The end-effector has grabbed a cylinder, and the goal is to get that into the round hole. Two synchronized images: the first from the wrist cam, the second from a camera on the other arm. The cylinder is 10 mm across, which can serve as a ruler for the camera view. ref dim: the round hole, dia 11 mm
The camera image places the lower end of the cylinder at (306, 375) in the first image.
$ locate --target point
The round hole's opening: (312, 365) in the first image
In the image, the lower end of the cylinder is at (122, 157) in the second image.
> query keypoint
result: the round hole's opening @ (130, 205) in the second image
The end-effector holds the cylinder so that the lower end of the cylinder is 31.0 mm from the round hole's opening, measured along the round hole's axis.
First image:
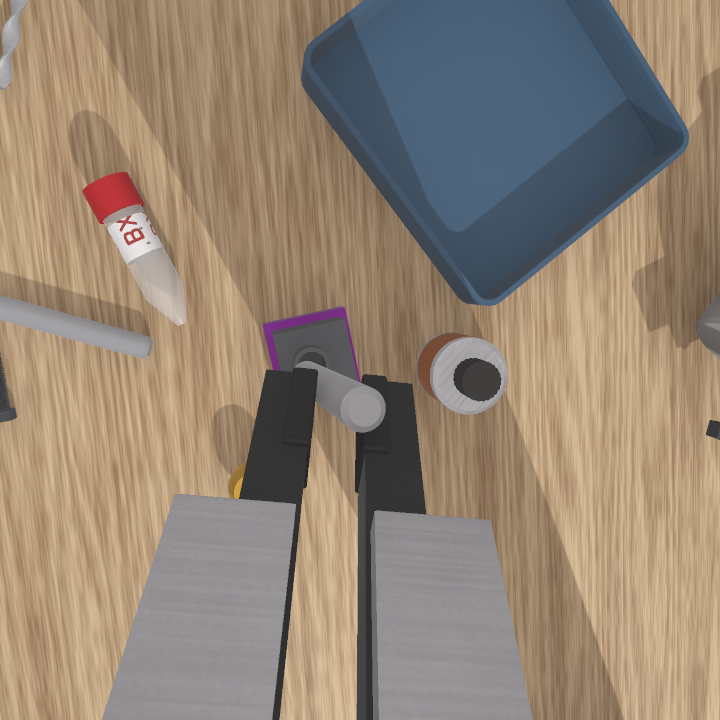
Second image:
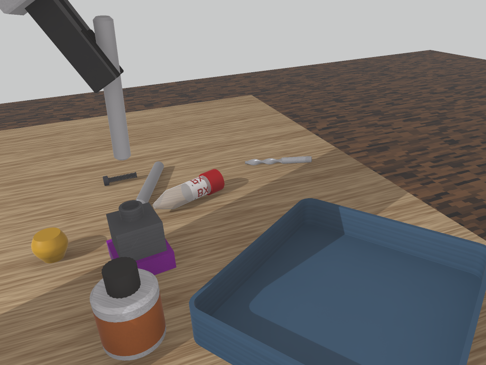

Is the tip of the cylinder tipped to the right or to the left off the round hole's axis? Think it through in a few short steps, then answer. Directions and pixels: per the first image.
Tip at (306, 375)
50 mm back along its center line: (335, 393)
If it were straight, that would be at (317, 403)
The difference has a component of 18.4 px to the right
At about 3.84 px/mm, that's 18.4 / 3.84 = 4.8 mm
Its tail end leans asin(4.8 / 50) = 6° that way, so its tip points to the left
Answer: Left

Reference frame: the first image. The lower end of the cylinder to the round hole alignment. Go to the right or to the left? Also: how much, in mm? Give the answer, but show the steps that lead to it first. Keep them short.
Tip at (306, 375), round hole at (312, 365)
Gap along the axis ≈ 31.0 mm
Pushed straight in, it lands at (301, 363)
Its miss has a component of 10.8 px to the left
Scale that way ≈ 2.57 px/mm
Offset = 10.8 / 2.57 = 4.2 mm
Answer: Right, 4.2 mm

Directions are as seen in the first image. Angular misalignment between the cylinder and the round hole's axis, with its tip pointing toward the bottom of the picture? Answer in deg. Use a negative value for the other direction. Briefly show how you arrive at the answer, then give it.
Tip at (306, 375)
50 mm back along its center line: (335, 393)
If it were straight, that would be at (317, 403)
The difference has a component of 9.5 px toward the top of the picture
At about 3.8 px/mm, that's 9.5 / 3.8 = 2.5 mm
Its tail end leans asin(2.5 / 50) = 3° that way, so its tip points toward the bottom of the picture
Answer: 3
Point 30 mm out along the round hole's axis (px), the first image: (318, 377)
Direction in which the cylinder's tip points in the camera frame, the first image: [-0.24, -0.07, 0.97]
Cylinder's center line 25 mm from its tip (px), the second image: (117, 119)
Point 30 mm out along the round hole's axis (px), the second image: (121, 162)
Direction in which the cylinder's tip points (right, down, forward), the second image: [-0.03, 0.86, 0.52]
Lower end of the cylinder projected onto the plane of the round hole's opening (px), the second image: (131, 202)

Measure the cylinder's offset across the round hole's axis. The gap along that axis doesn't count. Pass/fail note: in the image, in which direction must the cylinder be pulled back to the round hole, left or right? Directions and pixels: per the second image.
Left

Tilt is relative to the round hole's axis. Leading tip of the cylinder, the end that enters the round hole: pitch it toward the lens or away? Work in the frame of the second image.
Toward the lens

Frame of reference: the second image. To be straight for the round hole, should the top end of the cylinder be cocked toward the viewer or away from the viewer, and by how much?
Away from the viewer, 6°
